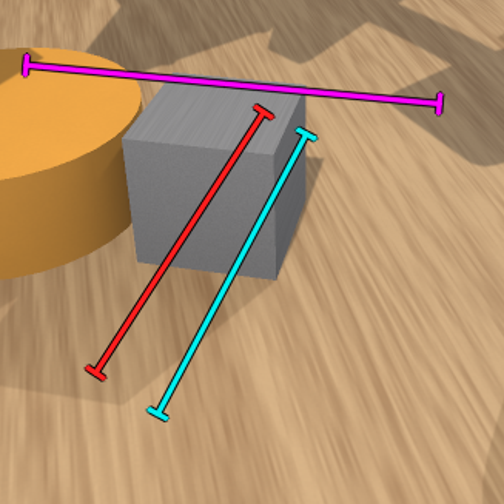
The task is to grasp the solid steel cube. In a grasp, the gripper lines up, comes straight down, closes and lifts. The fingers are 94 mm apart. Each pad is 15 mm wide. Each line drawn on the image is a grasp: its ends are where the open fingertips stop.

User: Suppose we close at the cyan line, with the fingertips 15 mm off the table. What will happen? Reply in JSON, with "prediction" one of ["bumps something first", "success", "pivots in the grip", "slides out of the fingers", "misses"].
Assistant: {"prediction": "success"}
